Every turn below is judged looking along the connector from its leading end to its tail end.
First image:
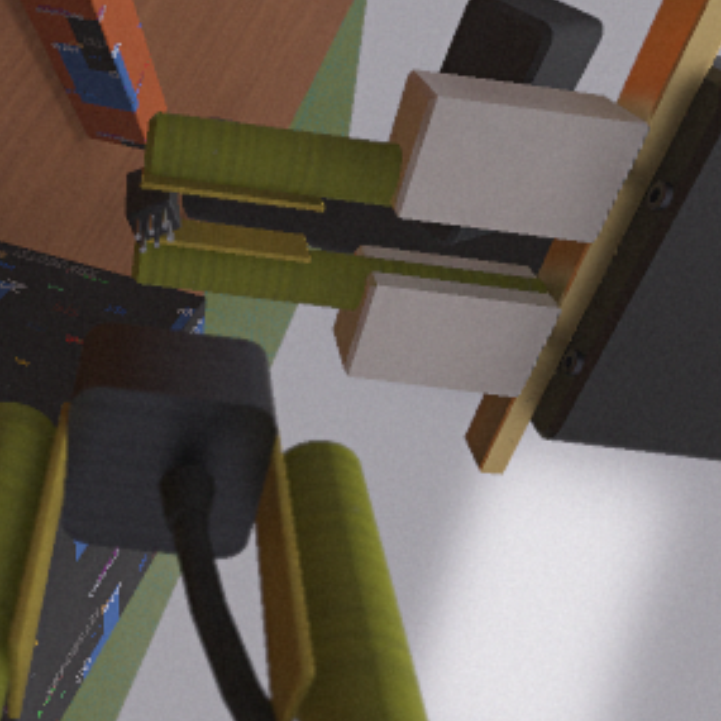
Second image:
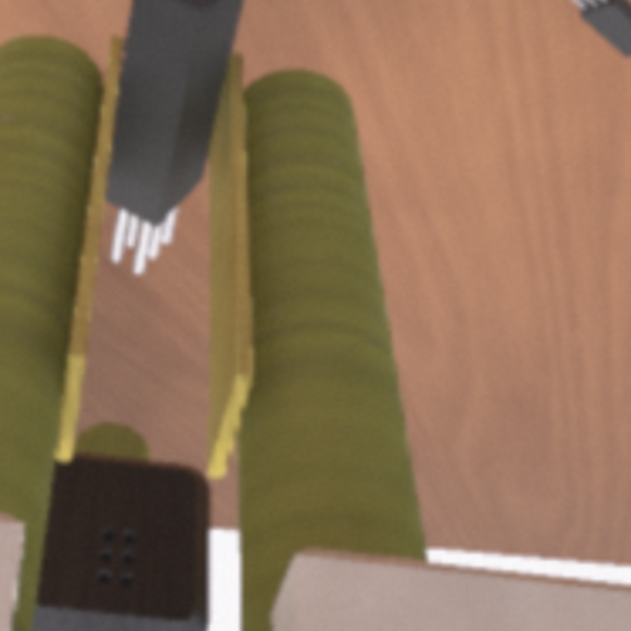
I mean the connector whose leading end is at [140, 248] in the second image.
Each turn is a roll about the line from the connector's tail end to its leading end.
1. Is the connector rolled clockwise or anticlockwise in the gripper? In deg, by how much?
Anticlockwise, 29°
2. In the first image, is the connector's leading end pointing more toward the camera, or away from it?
Toward
